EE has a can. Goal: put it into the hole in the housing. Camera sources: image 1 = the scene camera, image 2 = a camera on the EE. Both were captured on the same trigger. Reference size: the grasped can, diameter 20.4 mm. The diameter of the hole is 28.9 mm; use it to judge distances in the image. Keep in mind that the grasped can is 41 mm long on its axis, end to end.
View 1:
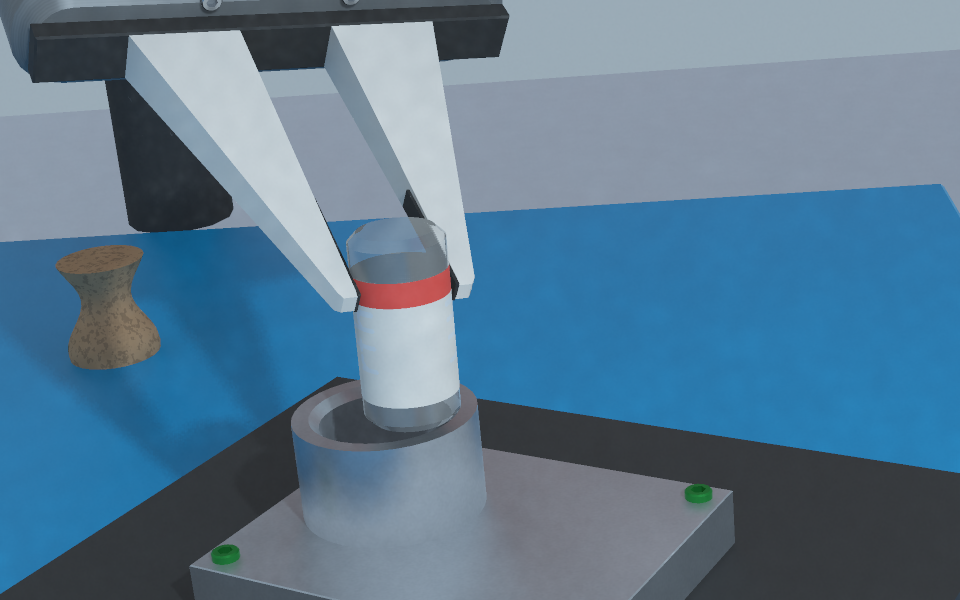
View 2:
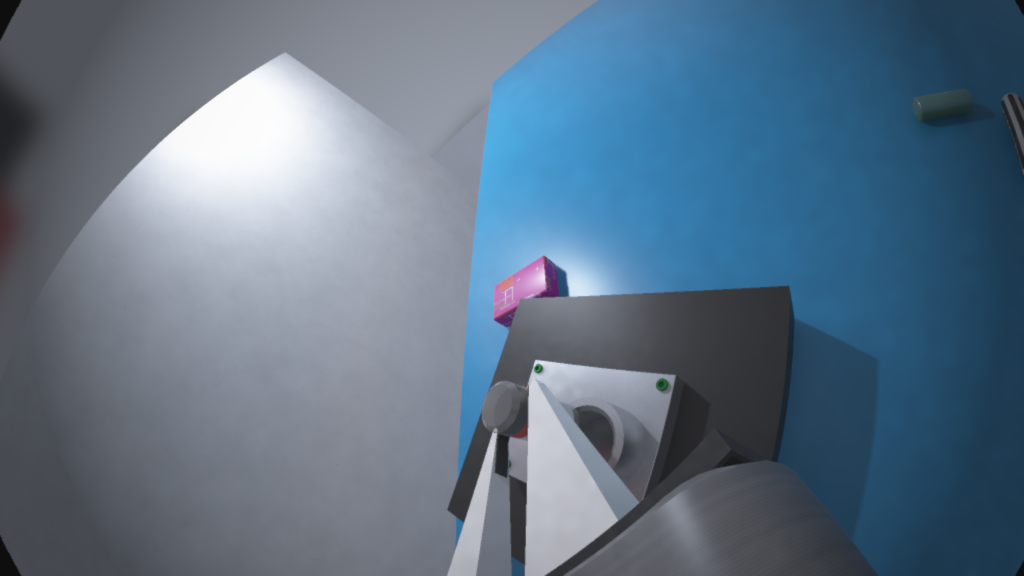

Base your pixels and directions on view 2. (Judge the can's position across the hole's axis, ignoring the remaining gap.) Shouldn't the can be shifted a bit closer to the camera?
Yes

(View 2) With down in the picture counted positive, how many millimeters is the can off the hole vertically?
-5 mm

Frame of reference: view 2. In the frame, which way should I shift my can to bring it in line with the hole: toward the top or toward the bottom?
bottom
